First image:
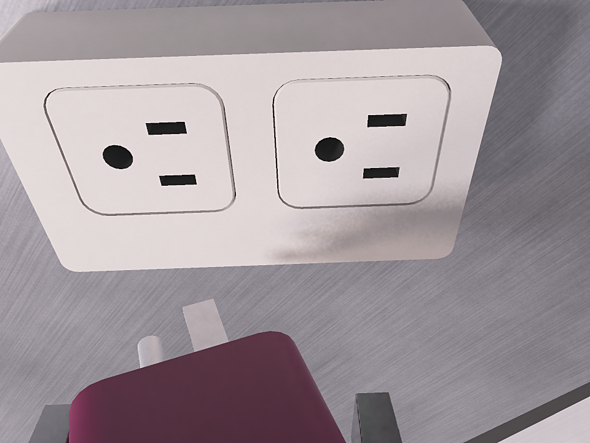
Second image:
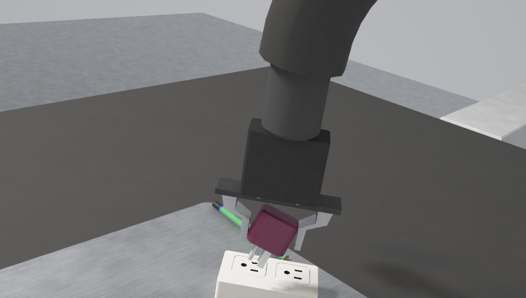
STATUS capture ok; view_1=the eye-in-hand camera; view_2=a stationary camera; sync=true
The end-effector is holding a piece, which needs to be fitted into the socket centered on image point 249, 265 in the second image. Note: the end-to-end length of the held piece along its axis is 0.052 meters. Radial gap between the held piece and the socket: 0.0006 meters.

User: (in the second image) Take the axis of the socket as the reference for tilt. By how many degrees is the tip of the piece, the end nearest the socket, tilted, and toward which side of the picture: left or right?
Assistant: 19.0° to the left
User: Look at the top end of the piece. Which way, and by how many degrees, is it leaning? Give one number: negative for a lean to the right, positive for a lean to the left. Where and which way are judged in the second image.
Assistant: -19.0°
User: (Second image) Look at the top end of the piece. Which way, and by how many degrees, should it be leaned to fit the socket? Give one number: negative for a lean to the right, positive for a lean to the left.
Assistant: +19.0°
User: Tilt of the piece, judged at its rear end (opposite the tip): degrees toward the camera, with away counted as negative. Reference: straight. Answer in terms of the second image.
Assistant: -11.4°
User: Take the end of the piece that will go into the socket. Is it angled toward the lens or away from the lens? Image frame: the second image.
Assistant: Toward the lens
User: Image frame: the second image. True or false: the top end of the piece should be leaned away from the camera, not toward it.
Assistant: False
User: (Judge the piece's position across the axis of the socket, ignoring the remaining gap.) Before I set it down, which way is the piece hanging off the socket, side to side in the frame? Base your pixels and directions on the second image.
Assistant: Right
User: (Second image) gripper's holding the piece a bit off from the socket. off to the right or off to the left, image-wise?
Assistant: to the right
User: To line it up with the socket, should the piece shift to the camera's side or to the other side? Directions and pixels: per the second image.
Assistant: the other side
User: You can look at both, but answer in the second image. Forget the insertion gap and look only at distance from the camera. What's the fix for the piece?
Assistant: Move it away from the camera.
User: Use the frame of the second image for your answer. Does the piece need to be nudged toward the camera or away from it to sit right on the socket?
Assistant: Away from it
